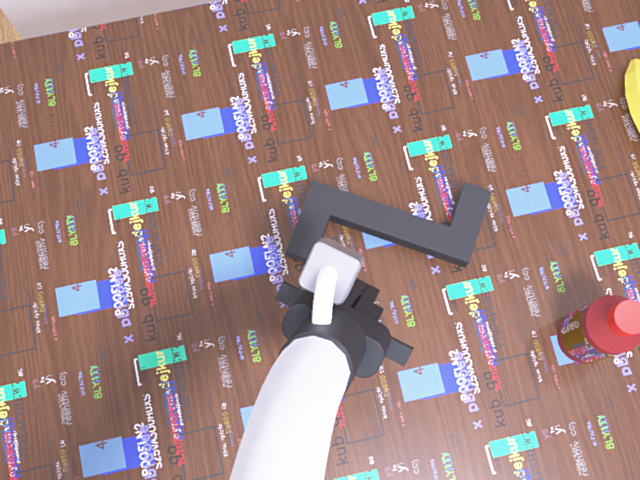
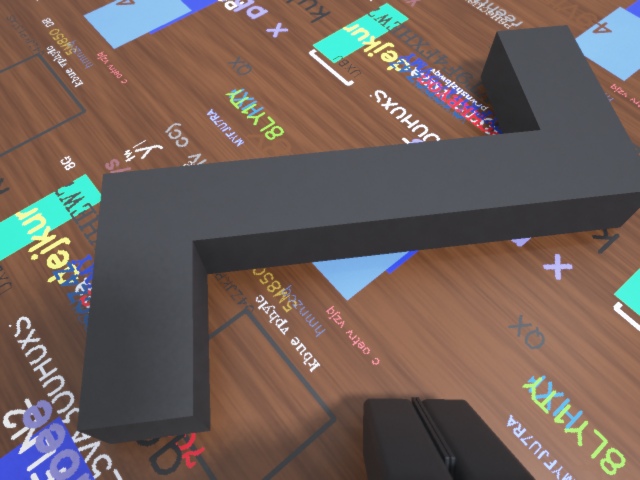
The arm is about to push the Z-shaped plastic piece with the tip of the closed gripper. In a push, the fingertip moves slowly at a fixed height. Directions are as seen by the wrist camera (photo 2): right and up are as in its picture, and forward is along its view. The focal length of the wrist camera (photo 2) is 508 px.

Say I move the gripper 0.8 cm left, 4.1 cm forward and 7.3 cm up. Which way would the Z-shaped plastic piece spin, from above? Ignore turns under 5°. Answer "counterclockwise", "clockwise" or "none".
none
